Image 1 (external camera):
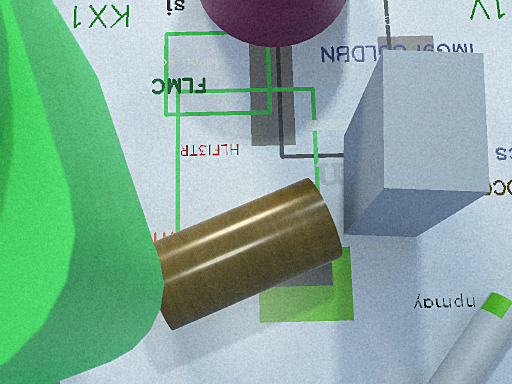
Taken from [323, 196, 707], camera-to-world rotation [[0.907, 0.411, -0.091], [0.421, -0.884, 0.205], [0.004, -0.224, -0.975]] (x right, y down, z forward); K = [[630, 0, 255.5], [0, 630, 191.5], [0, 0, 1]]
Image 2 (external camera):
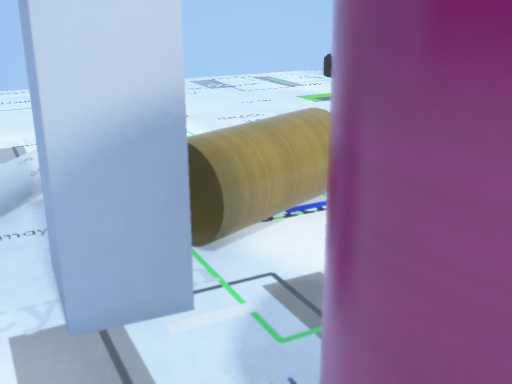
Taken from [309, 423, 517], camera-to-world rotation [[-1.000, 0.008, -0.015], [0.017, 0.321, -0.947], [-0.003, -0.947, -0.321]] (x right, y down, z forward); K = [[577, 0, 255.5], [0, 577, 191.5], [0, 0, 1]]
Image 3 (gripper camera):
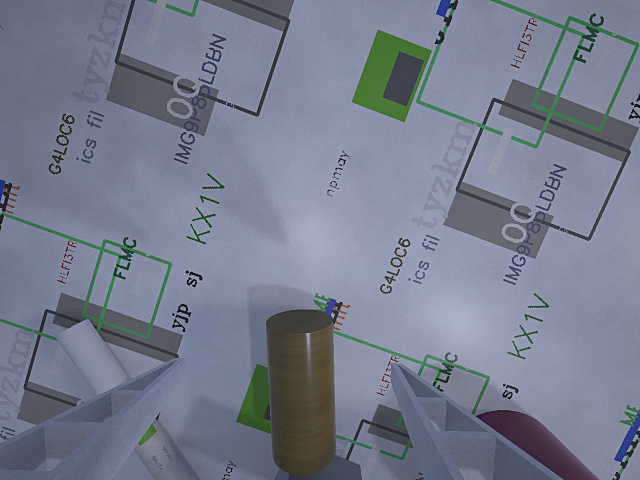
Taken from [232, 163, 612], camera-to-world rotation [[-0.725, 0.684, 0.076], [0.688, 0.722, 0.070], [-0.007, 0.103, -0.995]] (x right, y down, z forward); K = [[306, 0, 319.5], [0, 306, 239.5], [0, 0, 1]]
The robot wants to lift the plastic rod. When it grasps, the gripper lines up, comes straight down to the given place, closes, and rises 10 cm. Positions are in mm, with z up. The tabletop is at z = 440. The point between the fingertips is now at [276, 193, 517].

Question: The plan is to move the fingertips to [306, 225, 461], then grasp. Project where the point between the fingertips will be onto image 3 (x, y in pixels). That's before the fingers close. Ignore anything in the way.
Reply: [301, 393]

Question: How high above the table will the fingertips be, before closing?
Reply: 21 mm

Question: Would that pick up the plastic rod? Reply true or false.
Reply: true

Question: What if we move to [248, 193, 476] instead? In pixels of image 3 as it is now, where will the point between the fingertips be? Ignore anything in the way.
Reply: [341, 282]

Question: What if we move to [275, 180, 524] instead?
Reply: [258, 350]
